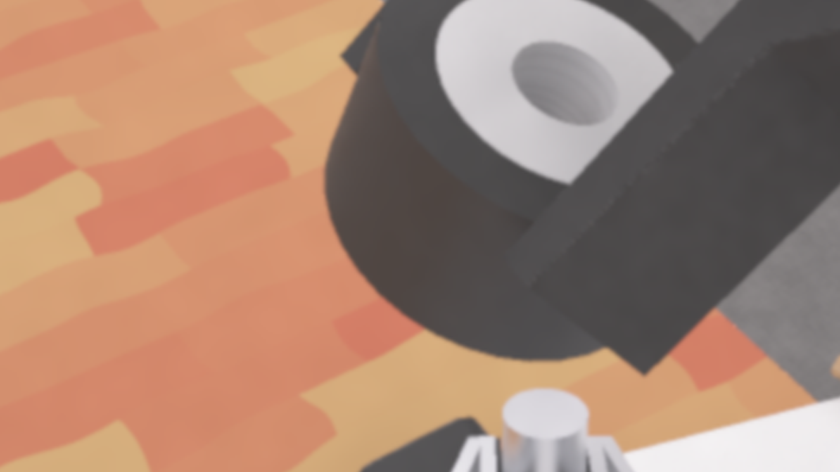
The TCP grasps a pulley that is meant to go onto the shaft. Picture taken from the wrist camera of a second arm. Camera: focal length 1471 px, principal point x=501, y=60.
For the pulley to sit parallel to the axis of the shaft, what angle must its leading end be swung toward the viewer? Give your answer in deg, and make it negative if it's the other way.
22
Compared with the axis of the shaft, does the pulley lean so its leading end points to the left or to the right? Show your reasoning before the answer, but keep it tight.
Leading end at x=495, y=213
10 mm back along its center line: x=529, y=149
If it were straight, that would be at x=496, y=122
The difference has a component of 34.0 px to the right
At about 10.23 px/mm, that's 34.0 / 10.23 = 3.3 mm
Its back end leans asin(3.3 / 10) = 19° that way, so its leading end points to the left
So: left
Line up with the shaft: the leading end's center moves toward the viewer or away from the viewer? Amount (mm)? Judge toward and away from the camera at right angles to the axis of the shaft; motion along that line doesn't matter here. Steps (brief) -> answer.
Leading end at x=495, y=213, shaft at x=545, y=413
Gap along the axis ≈ 23.5 mm
Pushed straight on, it lands at x=494, y=409
Its miss has a component of 2.3 px away from the viewer
Scale that way ≈ 5.46 px/mm
Offset = 2.3 / 5.46 = 0.4 mm
So: 0.4 mm toward
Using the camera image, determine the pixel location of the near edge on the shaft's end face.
x=545, y=438
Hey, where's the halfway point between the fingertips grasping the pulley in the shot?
x=475, y=198
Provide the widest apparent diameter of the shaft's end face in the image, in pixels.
85
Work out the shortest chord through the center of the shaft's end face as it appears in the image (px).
50
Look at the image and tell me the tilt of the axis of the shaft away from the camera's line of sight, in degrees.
55
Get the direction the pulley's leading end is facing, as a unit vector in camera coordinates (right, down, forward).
[-0.33, 0.69, 0.65]
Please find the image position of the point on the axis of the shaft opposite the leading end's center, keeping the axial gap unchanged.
x=549, y=216
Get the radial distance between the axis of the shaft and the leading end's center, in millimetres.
5.5
